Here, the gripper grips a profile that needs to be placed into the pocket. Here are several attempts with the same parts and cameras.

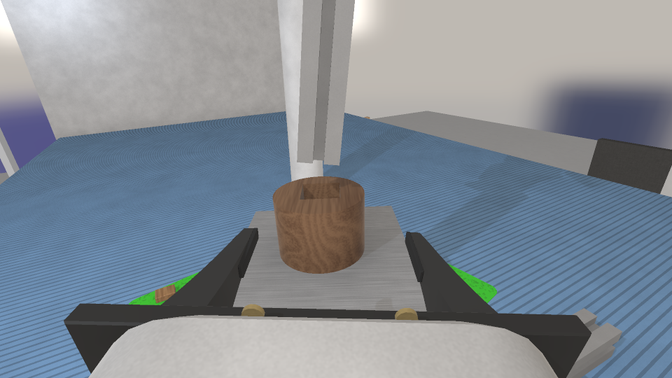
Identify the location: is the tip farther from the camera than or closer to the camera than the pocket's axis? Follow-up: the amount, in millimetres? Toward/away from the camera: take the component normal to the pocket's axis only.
0.0 mm
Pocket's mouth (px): (320,190)
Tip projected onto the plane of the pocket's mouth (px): (320,190)
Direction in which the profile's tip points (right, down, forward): [-0.09, 0.92, 0.39]

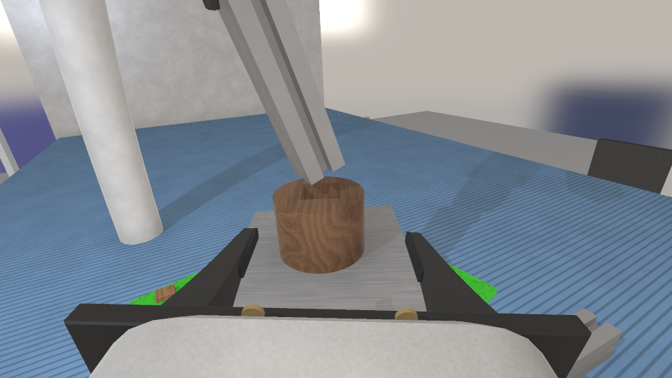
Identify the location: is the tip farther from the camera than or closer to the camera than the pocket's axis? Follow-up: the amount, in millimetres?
Closer, 0.1 mm
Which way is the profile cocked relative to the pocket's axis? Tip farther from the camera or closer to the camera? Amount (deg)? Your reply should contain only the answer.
Farther, 9.3°
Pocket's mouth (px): (320,190)
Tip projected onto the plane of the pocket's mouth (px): (320,190)
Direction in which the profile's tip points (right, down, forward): [0.32, 0.79, 0.53]
